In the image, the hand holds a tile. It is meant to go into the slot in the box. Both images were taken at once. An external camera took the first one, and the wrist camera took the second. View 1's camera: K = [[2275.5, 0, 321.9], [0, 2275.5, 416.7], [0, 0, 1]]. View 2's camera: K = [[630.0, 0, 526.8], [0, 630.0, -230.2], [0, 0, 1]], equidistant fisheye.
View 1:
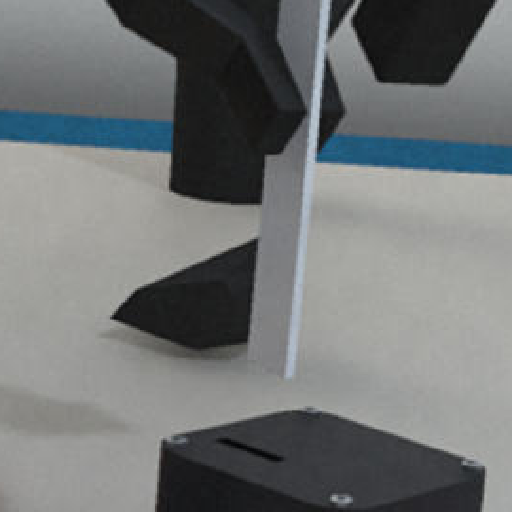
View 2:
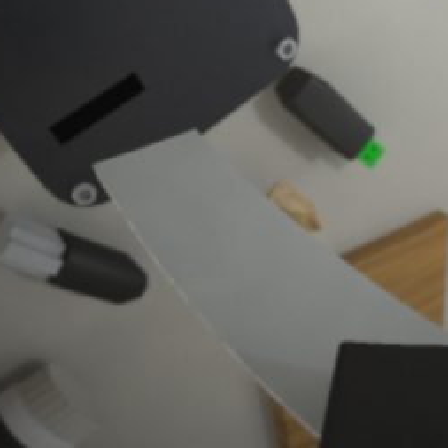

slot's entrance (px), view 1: [250, 449]
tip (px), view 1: [270, 369]
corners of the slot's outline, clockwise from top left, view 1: [213, 440], [225, 437], [287, 459], [274, 462]
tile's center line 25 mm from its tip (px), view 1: [279, 266]
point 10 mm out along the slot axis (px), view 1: [253, 409]
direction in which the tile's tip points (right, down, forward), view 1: [-0.10, 0.96, 0.28]
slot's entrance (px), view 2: [97, 108]
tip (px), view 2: [146, 152]
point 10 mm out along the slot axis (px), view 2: [116, 136]
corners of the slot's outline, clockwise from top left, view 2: [47, 128], [134, 71], [146, 89], [61, 146]
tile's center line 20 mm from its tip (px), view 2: [208, 225]
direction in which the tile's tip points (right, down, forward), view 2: [-0.81, -0.03, 0.59]
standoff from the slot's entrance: 20 mm
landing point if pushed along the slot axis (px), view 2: [103, 94]
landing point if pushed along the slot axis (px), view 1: [262, 451]
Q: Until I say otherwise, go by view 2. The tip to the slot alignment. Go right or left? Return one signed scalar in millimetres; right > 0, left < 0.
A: -3
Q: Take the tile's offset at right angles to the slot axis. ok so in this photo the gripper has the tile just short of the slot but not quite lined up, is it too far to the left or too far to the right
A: too far to the right
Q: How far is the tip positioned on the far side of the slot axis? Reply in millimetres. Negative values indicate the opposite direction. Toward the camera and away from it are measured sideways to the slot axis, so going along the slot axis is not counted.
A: -2
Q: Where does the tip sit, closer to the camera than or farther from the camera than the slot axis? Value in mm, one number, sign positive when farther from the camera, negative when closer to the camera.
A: -2
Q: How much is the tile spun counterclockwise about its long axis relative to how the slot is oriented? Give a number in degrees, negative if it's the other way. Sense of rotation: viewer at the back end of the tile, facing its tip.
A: -17.7
